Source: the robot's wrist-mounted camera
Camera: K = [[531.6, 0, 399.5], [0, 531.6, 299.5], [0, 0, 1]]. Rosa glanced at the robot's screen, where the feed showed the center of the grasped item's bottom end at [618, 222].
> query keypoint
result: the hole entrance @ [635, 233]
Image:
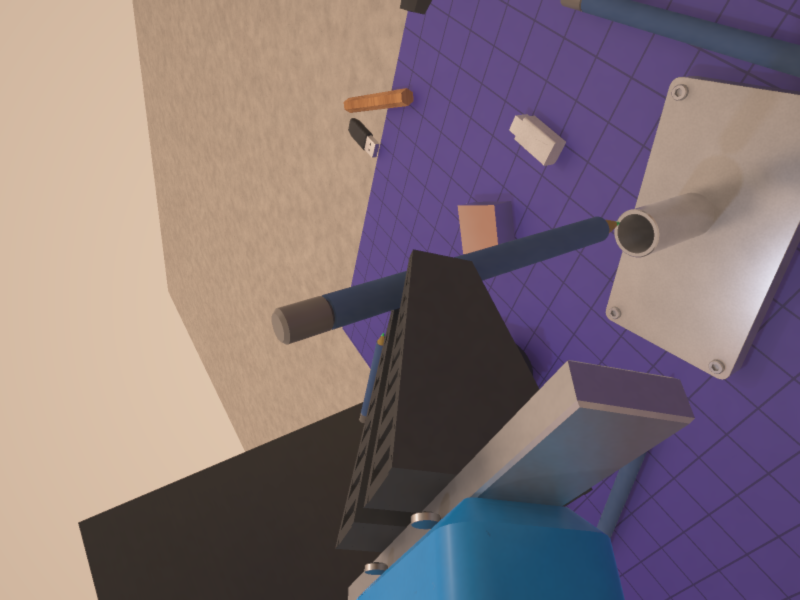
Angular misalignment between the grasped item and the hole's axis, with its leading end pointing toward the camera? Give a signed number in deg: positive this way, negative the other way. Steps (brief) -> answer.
Leading end at [618, 222]
50 mm back along its center line: [522, 252]
If it were straight, that would be at [522, 252]
The difference has a component of 0.1 px toward the camera
At about 2.33 px/mm, that's 0.1 / 2.33 = 0.0 mm
Its rear end leans asin(0.0 / 50) = 0° that way
Final answer: 0
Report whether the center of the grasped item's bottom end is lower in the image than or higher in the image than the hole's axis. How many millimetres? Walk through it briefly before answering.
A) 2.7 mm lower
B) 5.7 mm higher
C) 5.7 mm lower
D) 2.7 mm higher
Leading end at [618, 222], hole at [635, 233]
Gap along the axis ≈ 9.5 mm
Pushed straight in, it lands at [634, 218]
Its miss has a component of 15.3 px up in the image
Scale that way ≈ 2.68 px/mm
Offset = 15.3 / 2.68 = 5.7 mm
Final answer: B
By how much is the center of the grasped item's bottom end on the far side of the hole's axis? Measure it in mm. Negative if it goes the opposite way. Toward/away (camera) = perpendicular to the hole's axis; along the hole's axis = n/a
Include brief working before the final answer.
Leading end at [618, 222], hole at [635, 233]
Gap along the axis ≈ 9.5 mm
Pushed straight in, it lands at [634, 218]
Its miss has a component of 3.8 px toward the camera
Scale that way ≈ 2.45 px/mm
Offset = 3.8 / 2.45 = 1.6 mm
Final answer: -1.6
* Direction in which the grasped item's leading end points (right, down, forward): [0.81, -0.26, 0.52]
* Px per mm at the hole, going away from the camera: 2.4
